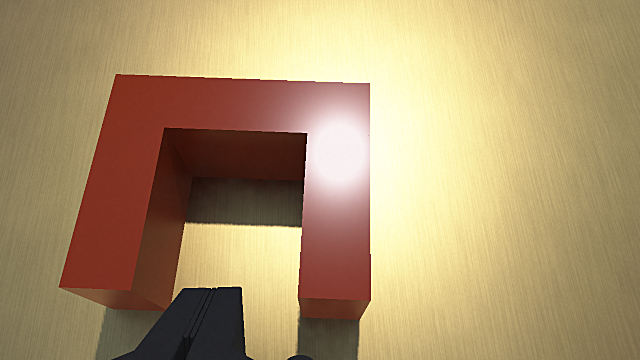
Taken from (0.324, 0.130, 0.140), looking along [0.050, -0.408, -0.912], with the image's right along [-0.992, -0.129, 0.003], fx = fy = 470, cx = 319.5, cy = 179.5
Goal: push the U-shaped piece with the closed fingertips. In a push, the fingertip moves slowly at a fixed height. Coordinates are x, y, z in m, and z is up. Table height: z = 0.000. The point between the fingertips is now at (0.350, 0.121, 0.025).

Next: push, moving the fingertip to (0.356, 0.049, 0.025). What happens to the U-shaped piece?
It slides along with almost no turn.

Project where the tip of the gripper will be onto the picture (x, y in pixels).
(247, 81)

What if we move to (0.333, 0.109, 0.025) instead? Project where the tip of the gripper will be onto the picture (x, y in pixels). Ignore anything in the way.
(293, 293)

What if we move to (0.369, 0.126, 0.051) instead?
(76, 336)
